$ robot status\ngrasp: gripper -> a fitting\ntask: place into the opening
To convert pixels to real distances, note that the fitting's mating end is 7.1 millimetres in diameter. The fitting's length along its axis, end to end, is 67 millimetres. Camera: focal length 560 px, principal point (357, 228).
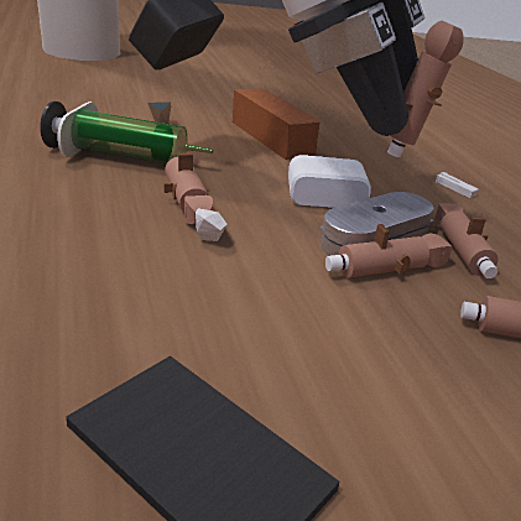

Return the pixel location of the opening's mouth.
(379, 208)

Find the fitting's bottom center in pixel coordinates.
(393, 154)

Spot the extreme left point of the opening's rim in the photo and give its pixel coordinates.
(373, 207)

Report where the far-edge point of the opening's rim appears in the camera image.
(380, 206)

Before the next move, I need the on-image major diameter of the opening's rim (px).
14 px

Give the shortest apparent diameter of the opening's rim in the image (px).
6 px

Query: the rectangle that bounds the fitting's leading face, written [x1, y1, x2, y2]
[387, 151, 400, 157]

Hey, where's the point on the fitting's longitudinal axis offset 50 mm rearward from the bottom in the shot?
(435, 59)

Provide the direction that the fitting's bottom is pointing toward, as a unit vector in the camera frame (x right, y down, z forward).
[-0.38, 0.85, 0.37]

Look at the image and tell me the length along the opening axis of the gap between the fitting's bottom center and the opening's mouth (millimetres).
30 mm

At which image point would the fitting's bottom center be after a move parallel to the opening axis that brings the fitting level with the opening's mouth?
(383, 206)

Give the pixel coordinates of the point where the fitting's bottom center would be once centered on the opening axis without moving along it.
(390, 156)

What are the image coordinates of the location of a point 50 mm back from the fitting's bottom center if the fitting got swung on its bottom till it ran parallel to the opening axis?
(413, 54)

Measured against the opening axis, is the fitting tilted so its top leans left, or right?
Right

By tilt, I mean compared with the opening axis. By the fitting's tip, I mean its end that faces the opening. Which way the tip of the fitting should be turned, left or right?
It should be turned to the right.

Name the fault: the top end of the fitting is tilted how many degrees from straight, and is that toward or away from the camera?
6 degrees away from the camera

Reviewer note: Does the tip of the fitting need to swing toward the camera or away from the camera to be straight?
The tip needs to swing 6° away from the camera.

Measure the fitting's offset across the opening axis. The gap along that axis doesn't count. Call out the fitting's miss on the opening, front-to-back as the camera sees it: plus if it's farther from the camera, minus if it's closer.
+4 mm

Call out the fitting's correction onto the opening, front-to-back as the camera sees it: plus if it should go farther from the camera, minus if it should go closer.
-4 mm

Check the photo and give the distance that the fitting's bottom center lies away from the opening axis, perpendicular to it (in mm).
4 mm
